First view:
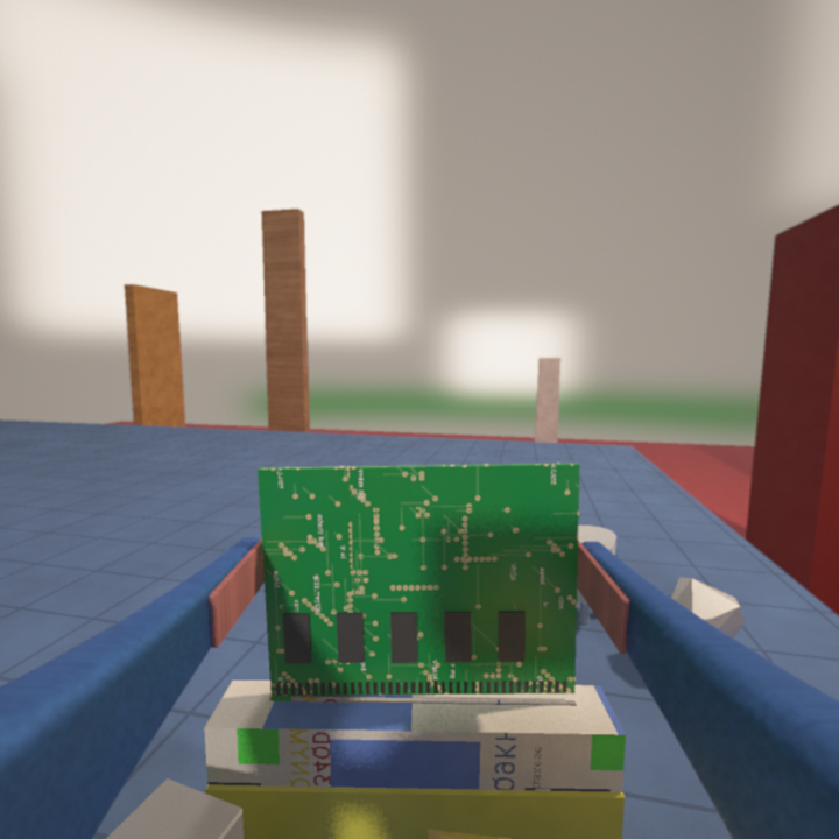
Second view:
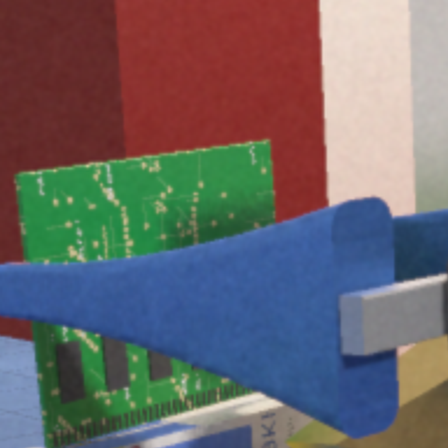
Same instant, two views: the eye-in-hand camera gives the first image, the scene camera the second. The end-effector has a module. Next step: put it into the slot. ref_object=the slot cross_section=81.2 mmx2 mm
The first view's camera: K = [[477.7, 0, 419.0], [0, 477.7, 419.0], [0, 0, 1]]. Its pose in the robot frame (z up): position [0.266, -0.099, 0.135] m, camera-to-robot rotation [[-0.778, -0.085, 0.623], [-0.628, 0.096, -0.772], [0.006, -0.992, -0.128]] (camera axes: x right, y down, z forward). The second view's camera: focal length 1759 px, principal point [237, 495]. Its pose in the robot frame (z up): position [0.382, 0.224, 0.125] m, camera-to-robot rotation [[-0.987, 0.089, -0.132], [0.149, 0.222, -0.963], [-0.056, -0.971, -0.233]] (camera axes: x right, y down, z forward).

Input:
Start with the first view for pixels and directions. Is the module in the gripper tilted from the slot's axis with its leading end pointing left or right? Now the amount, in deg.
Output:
1° right

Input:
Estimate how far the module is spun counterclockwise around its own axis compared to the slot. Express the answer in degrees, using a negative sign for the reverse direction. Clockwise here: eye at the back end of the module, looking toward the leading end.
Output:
0

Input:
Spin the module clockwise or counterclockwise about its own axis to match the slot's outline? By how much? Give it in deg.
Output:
0°

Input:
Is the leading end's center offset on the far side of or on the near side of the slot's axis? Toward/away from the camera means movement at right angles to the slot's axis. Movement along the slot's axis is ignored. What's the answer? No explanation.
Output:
far side

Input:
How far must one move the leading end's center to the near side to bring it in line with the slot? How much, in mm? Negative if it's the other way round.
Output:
+1.4

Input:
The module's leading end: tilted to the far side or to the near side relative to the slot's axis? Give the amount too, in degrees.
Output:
1° to the near side

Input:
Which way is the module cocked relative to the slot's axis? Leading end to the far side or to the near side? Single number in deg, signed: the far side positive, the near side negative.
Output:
-1
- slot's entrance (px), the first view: [422, 700]
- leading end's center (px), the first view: [422, 693]
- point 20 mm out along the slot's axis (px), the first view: [422, 630]
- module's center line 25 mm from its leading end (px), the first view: [420, 604]
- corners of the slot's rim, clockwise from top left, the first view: [276, 696], [569, 700], [571, 705], [274, 701]
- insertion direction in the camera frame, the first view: [-0.01, 0.99, 0.13]
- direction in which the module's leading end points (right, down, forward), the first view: [0.02, 0.99, 0.12]
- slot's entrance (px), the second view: [178, 420]
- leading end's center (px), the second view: [174, 415]
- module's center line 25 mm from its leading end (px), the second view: [165, 312]
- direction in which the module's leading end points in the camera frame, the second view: [0.08, 0.97, 0.24]
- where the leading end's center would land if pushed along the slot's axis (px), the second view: [174, 419]
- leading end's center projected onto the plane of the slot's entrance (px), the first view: [422, 697]
